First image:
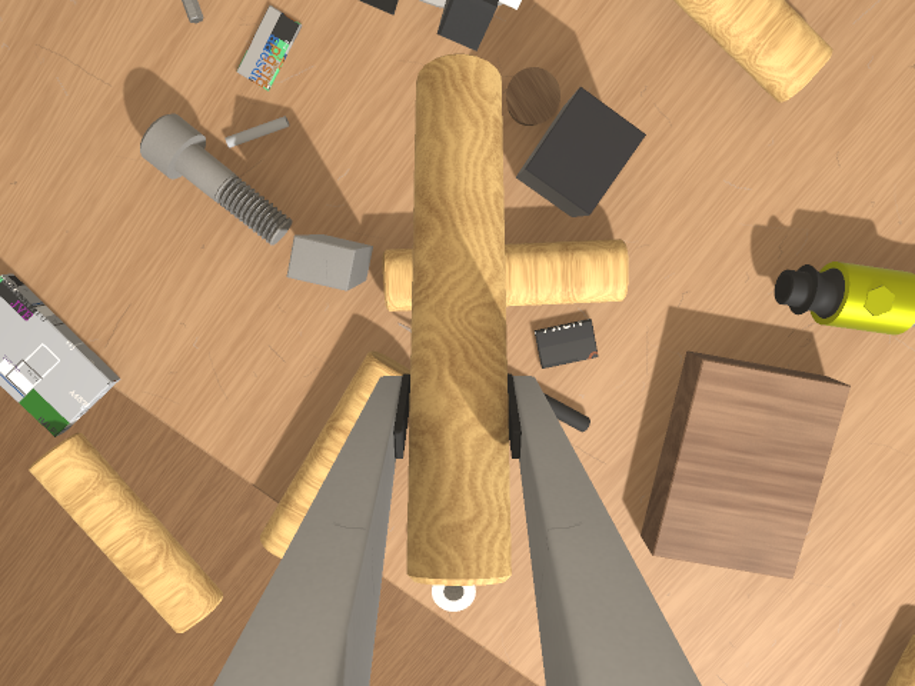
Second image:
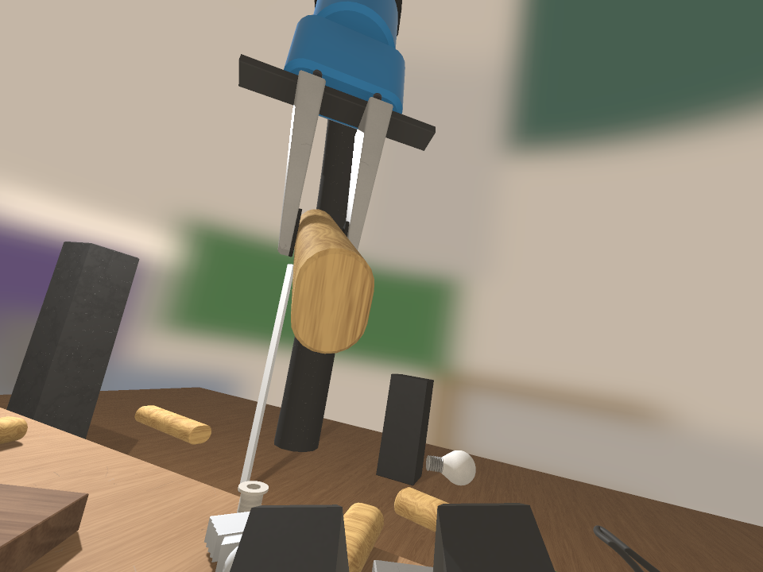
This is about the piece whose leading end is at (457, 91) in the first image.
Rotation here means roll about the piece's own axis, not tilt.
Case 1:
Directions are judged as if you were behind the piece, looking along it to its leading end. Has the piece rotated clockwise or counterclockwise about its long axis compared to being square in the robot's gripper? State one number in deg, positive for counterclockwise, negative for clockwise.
-5
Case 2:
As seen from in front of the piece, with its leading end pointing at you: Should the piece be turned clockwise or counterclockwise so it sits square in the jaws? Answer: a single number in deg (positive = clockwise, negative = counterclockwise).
5
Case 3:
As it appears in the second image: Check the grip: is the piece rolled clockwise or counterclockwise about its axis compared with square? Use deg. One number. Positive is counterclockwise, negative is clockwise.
5
